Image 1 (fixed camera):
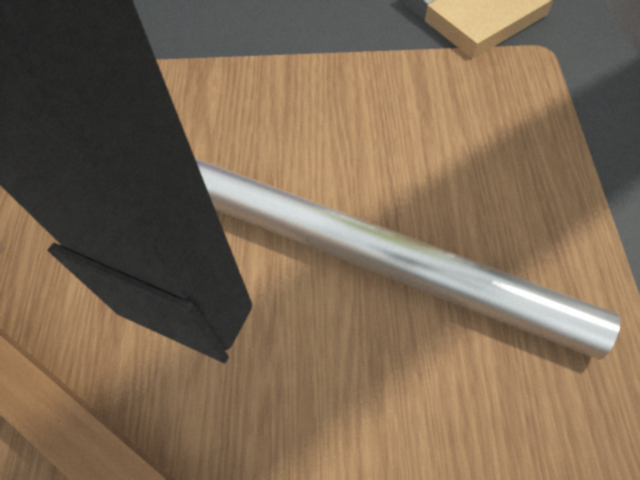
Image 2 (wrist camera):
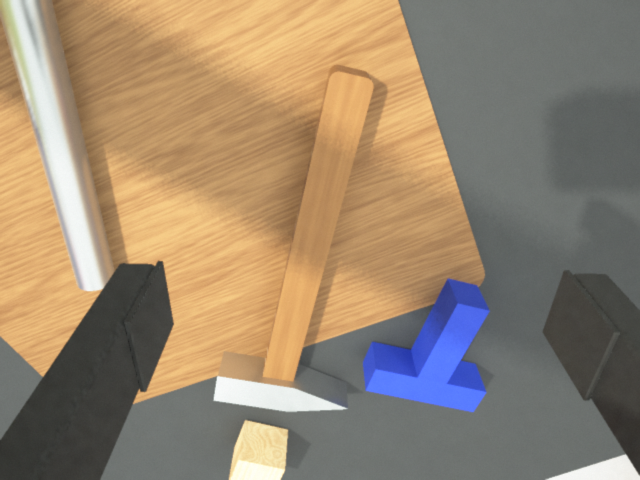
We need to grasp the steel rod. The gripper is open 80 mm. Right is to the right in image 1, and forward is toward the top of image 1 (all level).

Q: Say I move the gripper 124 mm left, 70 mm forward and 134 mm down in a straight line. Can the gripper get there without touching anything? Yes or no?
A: Yes
